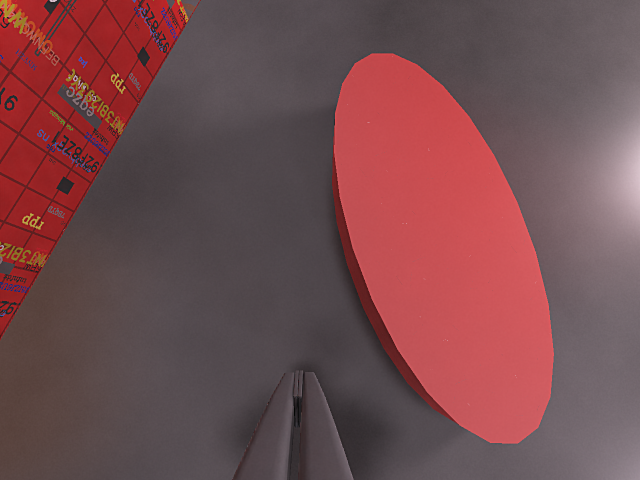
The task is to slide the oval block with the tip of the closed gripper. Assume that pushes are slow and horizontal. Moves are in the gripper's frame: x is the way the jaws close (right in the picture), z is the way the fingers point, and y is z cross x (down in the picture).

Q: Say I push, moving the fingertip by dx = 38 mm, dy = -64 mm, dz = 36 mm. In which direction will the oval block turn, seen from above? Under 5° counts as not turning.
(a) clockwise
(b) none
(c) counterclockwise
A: a

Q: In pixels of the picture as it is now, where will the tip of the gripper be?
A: (378, 218)
